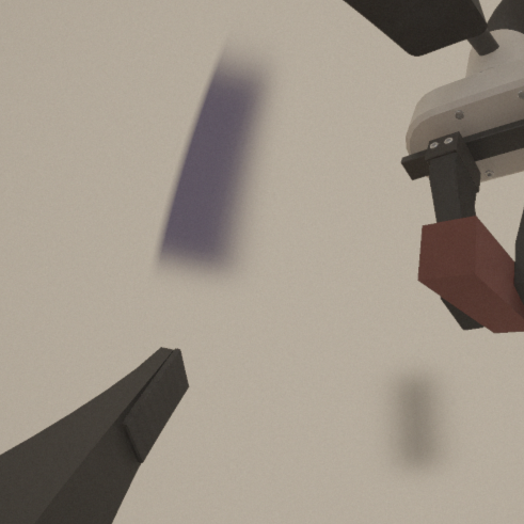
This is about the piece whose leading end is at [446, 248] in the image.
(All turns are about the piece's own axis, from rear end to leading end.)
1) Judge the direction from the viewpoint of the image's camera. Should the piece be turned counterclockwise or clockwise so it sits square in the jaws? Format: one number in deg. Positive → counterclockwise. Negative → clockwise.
+4.4
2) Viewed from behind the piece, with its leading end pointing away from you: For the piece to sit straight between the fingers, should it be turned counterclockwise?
no
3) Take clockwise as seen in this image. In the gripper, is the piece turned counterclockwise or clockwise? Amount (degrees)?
4.4° clockwise
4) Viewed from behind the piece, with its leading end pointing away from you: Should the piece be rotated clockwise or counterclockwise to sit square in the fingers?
clockwise
